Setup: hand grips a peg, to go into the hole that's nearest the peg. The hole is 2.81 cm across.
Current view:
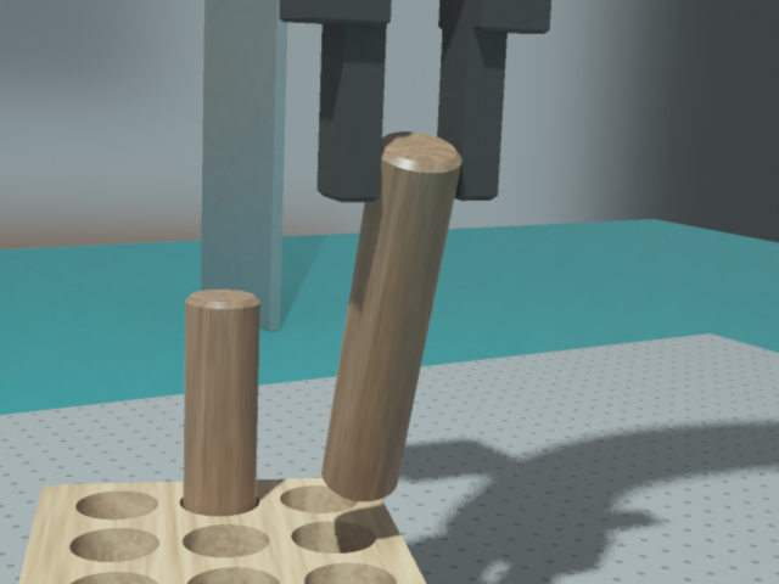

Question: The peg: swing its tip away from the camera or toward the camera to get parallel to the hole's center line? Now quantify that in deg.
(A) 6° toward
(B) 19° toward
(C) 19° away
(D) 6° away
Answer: B
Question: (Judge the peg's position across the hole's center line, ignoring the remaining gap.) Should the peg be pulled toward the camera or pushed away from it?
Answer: pulled
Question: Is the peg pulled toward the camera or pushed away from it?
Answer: pushed
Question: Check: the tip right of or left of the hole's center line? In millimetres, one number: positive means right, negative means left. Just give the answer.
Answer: 7.6
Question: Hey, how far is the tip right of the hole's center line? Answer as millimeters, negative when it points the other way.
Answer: 7.6
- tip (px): (358, 480)
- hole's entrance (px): (333, 536)
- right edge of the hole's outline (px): (376, 538)
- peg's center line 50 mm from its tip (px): (381, 354)
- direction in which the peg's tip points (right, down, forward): [-0.15, 0.86, 0.49]
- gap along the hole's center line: 18.8 mm
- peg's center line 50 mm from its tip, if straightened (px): (364, 332)
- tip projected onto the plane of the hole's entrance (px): (356, 534)
